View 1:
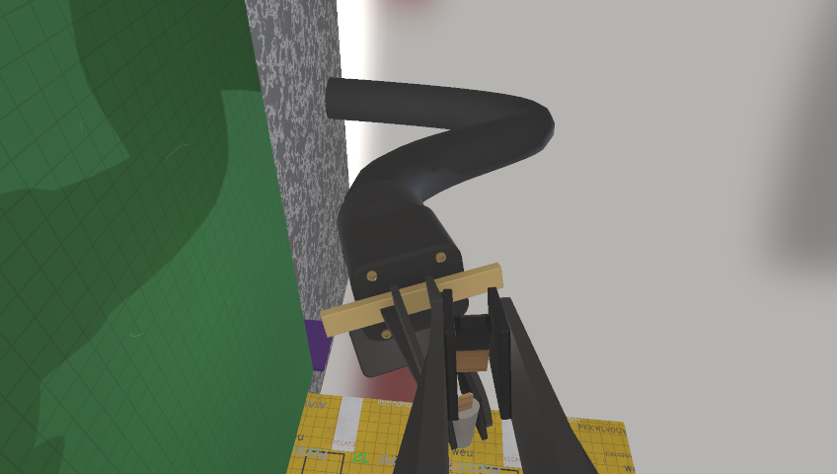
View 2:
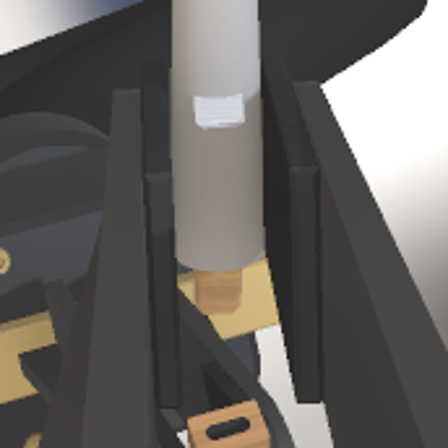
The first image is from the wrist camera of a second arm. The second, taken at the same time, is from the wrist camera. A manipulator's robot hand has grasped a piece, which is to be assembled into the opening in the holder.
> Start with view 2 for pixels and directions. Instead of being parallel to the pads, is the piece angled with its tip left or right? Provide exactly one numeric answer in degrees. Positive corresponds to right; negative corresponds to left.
0

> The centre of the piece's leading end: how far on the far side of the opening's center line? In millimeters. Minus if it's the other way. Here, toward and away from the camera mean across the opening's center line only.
0.3

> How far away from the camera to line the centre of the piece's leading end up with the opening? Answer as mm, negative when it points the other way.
-0.3

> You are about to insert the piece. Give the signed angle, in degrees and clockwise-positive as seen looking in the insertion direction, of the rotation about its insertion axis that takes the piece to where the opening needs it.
-15°
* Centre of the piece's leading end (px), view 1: [465, 395]
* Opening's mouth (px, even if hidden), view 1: [470, 362]
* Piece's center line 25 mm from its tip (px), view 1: [464, 420]
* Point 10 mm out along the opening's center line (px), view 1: [469, 376]
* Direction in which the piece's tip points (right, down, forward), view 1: [-0.05, -0.60, -0.80]
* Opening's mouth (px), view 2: [228, 428]
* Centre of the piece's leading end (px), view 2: [217, 309]
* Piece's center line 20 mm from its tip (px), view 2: [216, 189]
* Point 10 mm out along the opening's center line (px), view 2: [228, 381]
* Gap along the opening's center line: 23.3 mm
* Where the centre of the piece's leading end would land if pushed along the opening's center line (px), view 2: [219, 425]
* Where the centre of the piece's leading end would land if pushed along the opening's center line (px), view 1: [467, 365]
